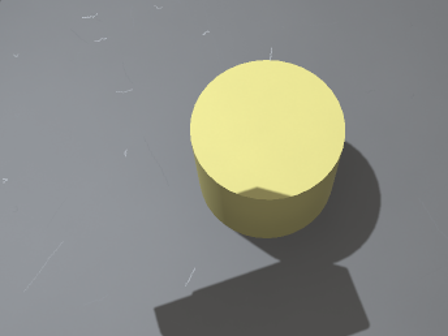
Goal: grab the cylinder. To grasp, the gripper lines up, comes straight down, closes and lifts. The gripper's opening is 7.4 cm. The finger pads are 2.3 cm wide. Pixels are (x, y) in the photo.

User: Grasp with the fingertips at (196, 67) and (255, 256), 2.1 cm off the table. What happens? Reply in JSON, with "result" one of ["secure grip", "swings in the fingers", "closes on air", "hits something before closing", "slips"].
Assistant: {"result": "secure grip"}
